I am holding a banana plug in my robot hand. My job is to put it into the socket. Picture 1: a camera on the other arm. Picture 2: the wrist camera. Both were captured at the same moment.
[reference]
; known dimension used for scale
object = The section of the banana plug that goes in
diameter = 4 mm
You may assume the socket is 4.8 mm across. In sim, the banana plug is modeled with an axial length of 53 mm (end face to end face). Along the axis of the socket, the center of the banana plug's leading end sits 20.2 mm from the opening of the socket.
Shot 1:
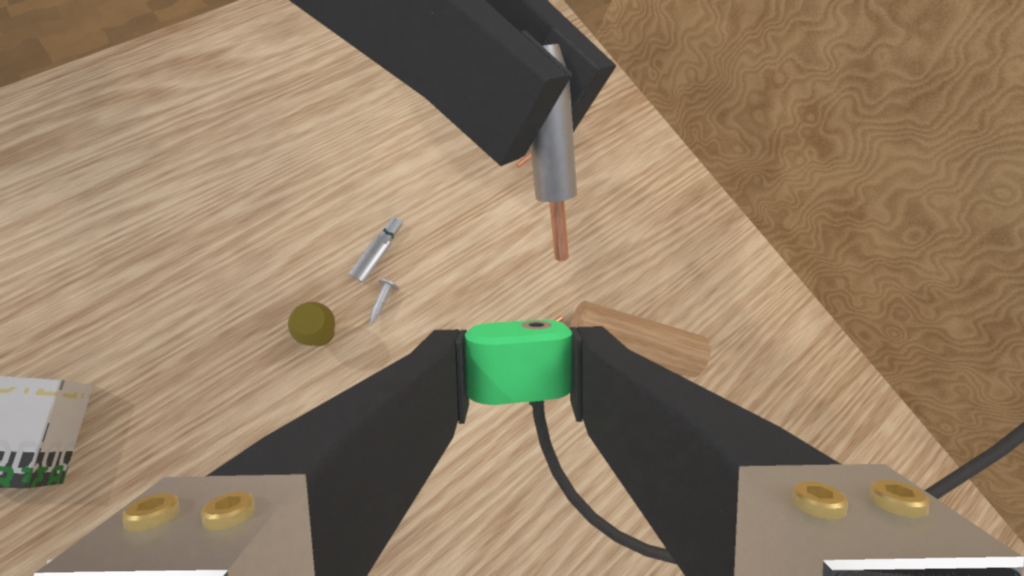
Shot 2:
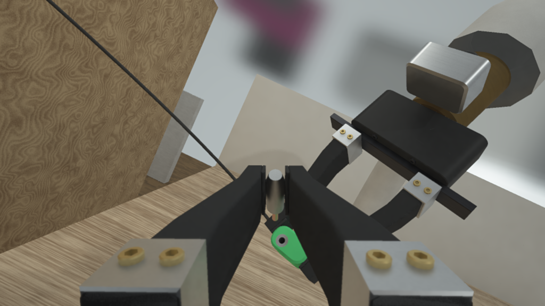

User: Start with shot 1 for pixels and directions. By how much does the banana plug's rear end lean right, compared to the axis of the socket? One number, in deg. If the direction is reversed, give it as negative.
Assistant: -5
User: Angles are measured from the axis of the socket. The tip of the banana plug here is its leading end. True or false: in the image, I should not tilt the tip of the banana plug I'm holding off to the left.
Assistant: False
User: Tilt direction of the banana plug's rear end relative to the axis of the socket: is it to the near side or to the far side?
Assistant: Near side
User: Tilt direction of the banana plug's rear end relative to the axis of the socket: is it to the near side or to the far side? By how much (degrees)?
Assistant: 14° to the near side
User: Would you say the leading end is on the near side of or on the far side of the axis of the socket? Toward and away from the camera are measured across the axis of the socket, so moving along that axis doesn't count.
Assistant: Near side
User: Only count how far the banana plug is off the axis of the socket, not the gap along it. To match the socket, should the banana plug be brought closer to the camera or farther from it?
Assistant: Farther
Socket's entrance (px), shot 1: x=536, y=324
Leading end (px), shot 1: x=561, y=259
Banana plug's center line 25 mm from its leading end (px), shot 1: x=553, y=169
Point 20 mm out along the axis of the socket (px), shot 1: x=536, y=257
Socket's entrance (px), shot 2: x=281, y=240
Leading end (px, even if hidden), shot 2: x=275, y=218
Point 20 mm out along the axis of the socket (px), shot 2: x=274, y=231
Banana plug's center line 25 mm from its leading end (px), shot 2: x=275, y=200
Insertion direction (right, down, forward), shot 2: [0.26, 0.57, 0.78]
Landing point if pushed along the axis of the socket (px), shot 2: x=282, y=228
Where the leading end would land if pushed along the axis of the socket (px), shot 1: x=561, y=330
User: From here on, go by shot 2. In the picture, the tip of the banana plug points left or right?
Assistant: left
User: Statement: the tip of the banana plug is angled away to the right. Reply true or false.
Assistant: false
